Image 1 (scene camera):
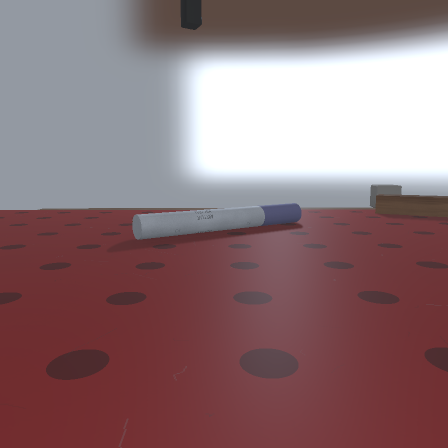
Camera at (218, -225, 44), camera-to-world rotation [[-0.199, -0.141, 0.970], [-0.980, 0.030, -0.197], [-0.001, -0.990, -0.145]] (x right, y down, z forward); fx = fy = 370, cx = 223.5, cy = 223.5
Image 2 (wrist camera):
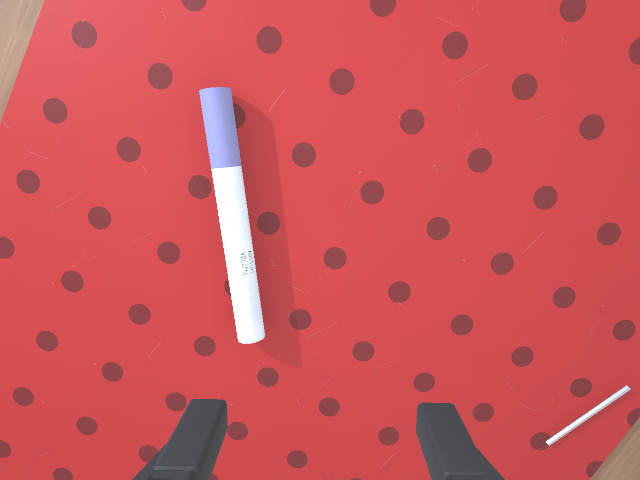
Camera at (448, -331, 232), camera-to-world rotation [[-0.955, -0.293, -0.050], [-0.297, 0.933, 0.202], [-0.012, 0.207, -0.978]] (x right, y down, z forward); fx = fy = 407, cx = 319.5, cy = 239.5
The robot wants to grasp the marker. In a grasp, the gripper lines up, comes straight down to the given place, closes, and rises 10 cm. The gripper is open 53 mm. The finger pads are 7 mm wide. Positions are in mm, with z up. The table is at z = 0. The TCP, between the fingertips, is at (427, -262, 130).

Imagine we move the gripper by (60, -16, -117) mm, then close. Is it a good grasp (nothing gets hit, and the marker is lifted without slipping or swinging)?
No

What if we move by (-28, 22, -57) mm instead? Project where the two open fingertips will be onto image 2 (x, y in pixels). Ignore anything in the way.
(307, 391) and (429, 393)

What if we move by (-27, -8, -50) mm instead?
(325, 338) and (458, 340)

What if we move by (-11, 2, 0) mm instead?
(261, 431) and (448, 435)

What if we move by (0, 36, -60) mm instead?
(238, 398) and (358, 400)
